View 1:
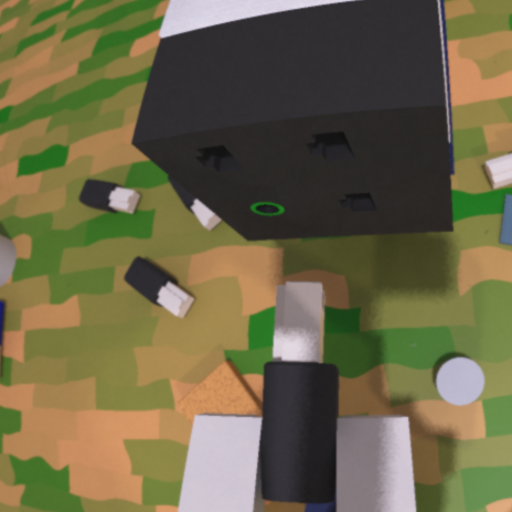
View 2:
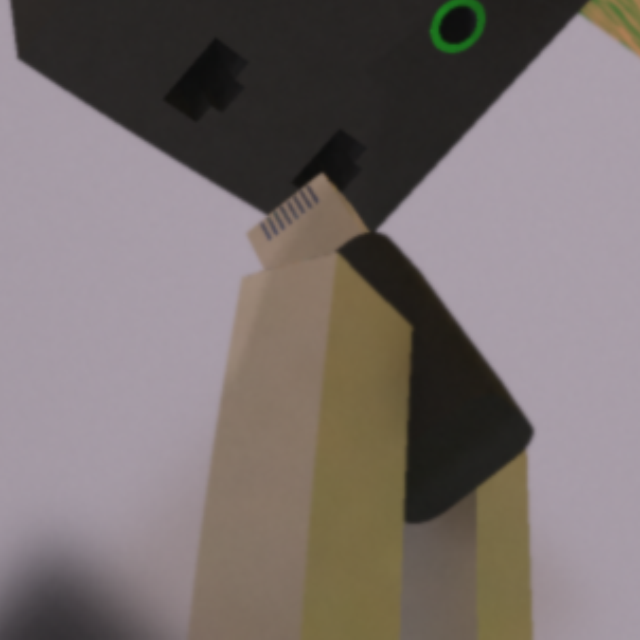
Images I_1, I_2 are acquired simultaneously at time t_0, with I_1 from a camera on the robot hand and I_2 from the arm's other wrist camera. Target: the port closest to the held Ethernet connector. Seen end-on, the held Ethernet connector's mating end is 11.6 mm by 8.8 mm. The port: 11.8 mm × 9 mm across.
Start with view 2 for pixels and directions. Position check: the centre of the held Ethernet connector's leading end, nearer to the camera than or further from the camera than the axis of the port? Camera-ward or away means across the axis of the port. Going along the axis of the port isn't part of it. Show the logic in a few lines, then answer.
View 2: tip at (298, 217), port at (205, 80)
View 1: tip at (306, 288), port at (334, 147)
Let g be the gap along the axis, d the offset away from view 2's camera, and s the offset to the right in view 2
s ≈ 2.0 mm
In view 2 it looks 19.3 mm out along the axis: 0.52 g + 0.85 d - 0.01 s = 19.3
In view 1 it looks 27.4 mm out along the axis: 0.87 g - 0.07 d + 0.49 s = 27.4
Solving: g = 30.7 mm, d = 4.0 mm
Answer: Further
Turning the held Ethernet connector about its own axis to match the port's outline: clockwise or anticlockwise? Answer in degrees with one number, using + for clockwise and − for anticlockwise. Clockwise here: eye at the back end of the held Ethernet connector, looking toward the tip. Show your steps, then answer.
Across its tip, its midline runs from (260, 247) to (335, 187)
Matched to the port, that would run from (267, 251) to (329, 182)
So it's rolled about 12° clockwise
Answer: -12
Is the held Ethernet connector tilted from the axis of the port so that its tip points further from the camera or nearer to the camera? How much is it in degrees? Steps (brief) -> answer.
If it were straight, the held Ethernet connector would be seen about 41° from end-on
It's seen about 41° from end-on
Its back end leans 41 - 41 = 0°
Answer: 0°
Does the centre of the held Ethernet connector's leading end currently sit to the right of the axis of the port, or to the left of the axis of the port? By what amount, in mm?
2.0 mm right
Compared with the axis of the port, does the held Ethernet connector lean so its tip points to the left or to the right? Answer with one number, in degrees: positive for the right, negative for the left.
0
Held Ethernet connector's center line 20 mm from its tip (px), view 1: (302, 392)
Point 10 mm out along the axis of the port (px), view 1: (332, 189)
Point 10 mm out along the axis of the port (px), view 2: (223, 115)
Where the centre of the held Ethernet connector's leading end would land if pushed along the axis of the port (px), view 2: (228, 94)
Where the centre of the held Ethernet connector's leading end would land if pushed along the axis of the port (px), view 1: (314, 149)
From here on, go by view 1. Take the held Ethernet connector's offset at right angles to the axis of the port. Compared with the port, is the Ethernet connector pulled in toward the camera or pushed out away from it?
Pushed out
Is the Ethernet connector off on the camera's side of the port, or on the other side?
the other side
